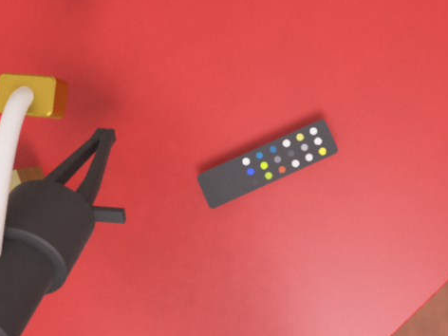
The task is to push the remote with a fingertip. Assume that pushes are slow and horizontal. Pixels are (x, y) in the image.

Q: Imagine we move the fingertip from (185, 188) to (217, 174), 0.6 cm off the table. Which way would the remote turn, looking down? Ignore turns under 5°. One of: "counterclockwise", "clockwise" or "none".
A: none
